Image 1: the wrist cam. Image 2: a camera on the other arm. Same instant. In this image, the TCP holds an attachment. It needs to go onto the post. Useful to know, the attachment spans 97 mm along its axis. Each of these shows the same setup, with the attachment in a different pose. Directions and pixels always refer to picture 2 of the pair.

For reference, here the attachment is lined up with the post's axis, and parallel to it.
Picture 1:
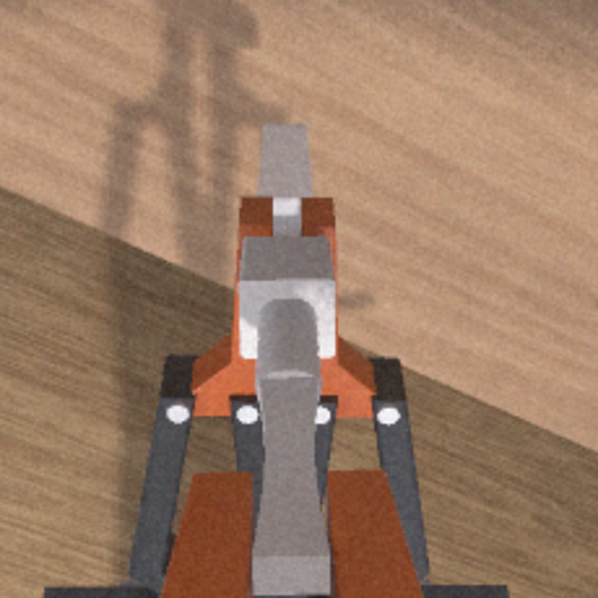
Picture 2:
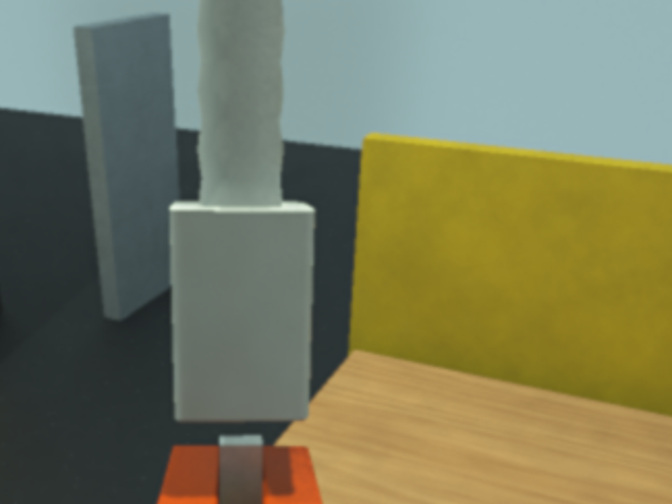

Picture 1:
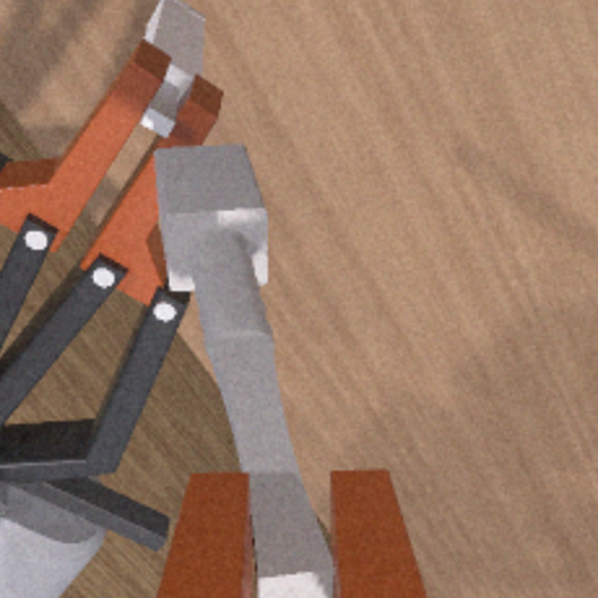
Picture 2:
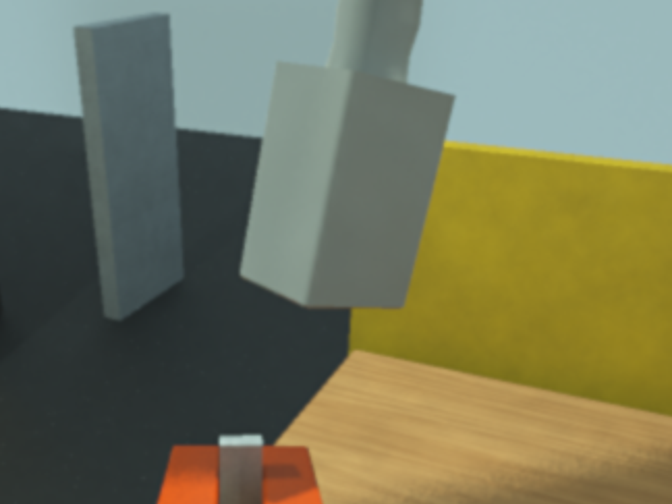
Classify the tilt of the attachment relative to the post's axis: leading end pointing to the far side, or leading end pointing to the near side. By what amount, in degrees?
far side, 3°

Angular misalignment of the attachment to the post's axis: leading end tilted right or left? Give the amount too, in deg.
left, 10°

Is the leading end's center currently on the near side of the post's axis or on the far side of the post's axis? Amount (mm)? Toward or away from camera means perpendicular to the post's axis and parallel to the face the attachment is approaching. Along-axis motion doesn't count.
far side, 1 mm

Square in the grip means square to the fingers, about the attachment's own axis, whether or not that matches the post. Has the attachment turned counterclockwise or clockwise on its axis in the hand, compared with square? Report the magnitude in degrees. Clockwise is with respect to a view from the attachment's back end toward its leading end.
clockwise, 1°

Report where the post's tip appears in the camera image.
[240, 440]

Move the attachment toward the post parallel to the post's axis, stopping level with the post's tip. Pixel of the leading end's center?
[316, 440]

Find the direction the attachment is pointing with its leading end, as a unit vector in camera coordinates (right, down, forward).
[-0.18, 0.92, 0.35]

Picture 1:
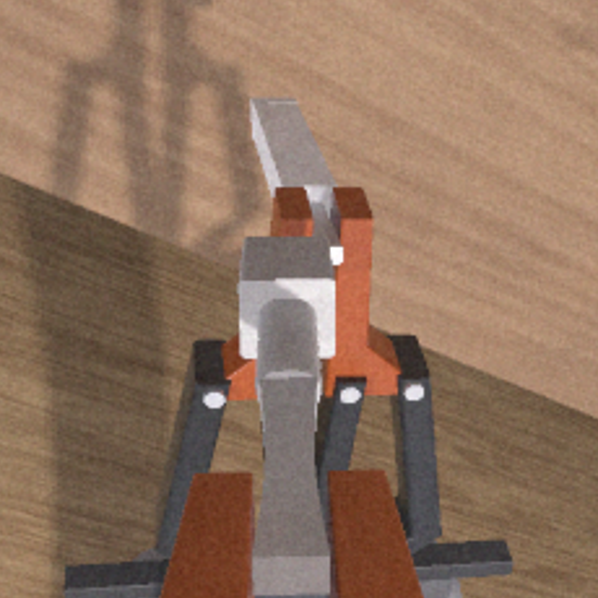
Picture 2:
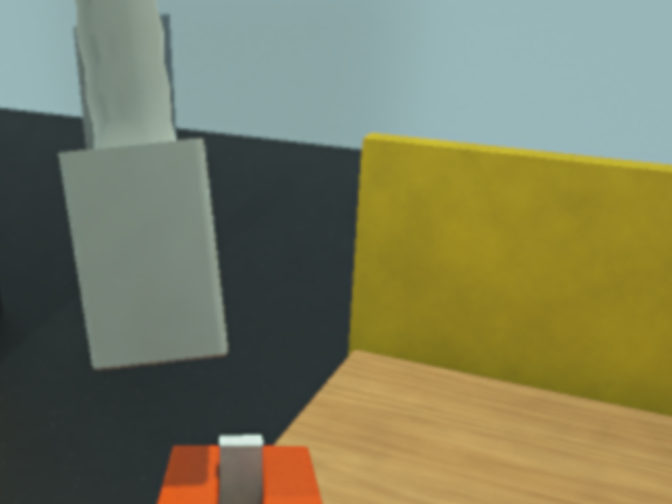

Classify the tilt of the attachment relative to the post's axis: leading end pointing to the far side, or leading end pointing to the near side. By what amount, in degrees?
near side, 4°

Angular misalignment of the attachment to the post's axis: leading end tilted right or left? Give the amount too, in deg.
right, 6°

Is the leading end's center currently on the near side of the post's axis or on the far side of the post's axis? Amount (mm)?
far side, 2 mm

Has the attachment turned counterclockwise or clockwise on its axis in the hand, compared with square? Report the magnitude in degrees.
0°

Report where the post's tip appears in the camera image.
[240, 440]

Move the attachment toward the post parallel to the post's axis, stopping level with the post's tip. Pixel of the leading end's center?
[166, 436]

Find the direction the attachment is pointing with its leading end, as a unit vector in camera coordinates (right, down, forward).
[0.10, 0.96, 0.25]

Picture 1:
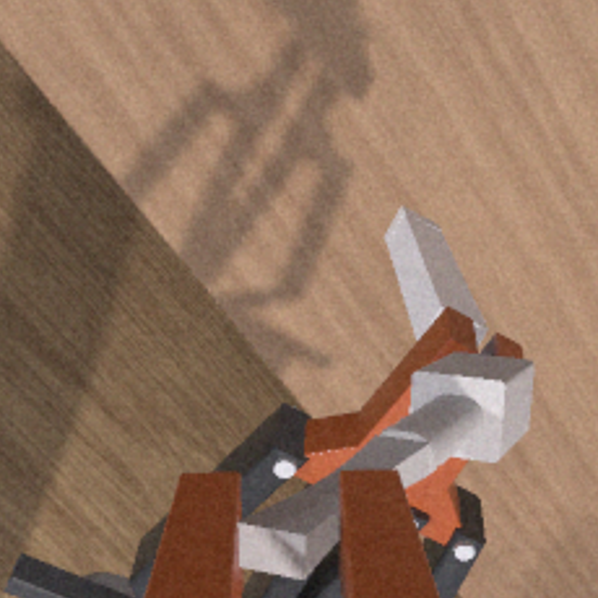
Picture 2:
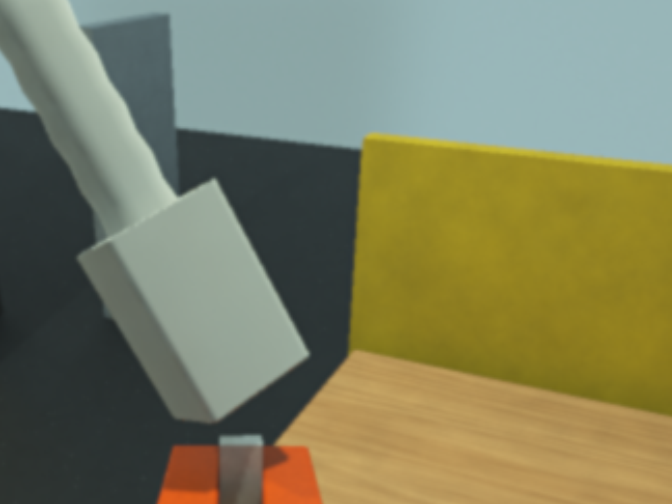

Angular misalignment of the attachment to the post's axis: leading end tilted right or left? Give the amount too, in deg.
right, 29°

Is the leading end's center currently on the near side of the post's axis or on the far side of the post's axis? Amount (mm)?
far side, 4 mm

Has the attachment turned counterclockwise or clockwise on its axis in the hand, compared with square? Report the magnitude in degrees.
clockwise, 3°

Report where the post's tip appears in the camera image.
[240, 440]

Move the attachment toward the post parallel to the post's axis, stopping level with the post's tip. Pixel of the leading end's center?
[240, 431]

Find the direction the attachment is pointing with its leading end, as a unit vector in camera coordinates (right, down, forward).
[0.47, 0.83, 0.28]

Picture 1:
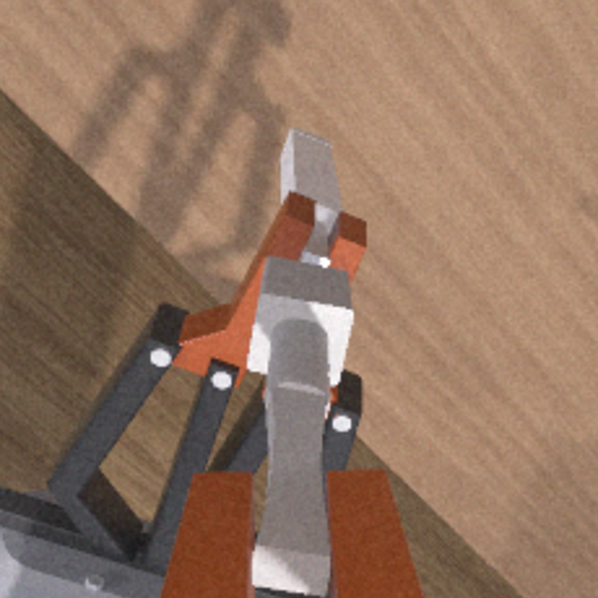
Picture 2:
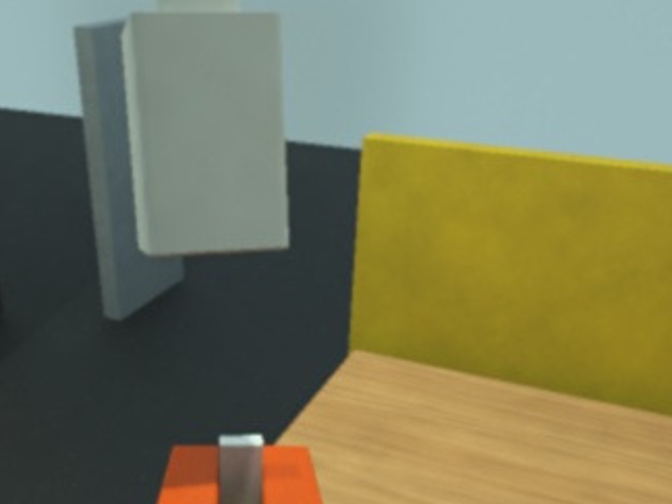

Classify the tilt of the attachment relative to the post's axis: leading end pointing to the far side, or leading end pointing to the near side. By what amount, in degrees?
near side, 3°

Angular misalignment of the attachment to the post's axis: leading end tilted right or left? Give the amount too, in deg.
right, 3°

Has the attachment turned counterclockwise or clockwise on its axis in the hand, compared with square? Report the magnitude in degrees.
clockwise, 11°

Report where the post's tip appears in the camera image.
[240, 440]

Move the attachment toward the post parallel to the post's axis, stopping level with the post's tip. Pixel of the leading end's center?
[212, 440]

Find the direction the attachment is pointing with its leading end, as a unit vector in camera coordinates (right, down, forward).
[0.04, 0.96, 0.27]

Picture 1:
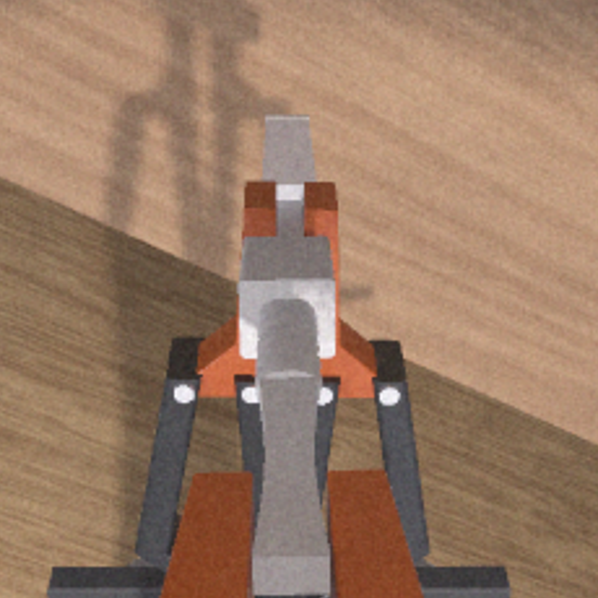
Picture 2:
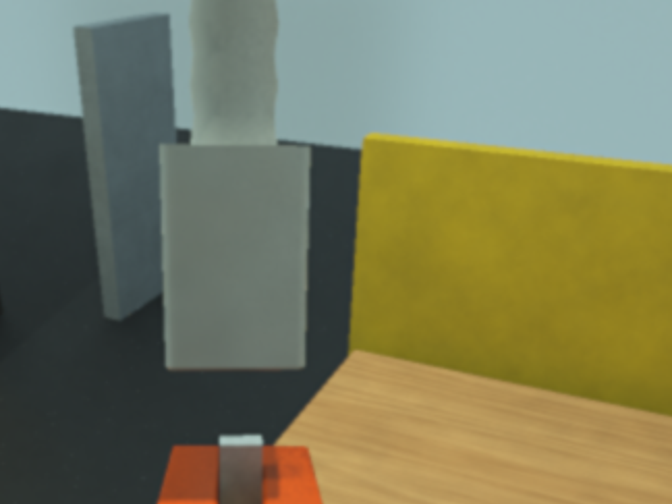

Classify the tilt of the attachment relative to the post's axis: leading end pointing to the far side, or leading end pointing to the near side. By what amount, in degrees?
0°

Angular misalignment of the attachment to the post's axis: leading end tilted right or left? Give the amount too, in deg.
0°

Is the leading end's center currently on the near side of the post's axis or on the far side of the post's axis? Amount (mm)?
near side, 1 mm

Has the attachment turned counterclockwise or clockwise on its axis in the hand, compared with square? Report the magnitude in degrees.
0°

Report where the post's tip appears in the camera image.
[240, 440]

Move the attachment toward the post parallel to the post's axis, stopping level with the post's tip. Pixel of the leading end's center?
[234, 444]

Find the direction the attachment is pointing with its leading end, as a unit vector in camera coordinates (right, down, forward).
[-0.01, 0.95, 0.31]
